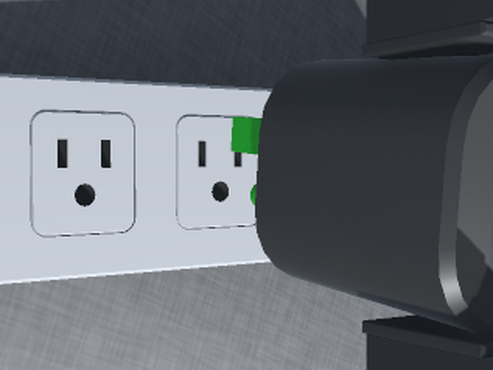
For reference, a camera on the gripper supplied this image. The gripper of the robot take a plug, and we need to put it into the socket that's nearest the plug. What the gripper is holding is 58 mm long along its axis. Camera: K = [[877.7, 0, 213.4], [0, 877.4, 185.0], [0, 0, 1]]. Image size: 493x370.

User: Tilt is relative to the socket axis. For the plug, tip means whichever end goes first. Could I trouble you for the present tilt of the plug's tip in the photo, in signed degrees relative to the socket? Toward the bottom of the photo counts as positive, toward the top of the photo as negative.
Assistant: -4.7°
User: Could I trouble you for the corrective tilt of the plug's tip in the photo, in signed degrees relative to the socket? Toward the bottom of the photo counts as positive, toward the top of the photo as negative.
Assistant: +4.7°
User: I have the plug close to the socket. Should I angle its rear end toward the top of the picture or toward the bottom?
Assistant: Top
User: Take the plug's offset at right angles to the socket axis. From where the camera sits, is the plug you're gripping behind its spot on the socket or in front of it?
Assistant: In front
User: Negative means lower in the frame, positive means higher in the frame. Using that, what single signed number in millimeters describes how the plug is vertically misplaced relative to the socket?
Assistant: +2.4 mm
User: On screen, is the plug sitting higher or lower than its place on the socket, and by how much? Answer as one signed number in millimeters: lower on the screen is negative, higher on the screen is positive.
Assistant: +2.4 mm
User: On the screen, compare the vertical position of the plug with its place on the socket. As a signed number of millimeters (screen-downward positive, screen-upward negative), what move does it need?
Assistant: +2.4 mm
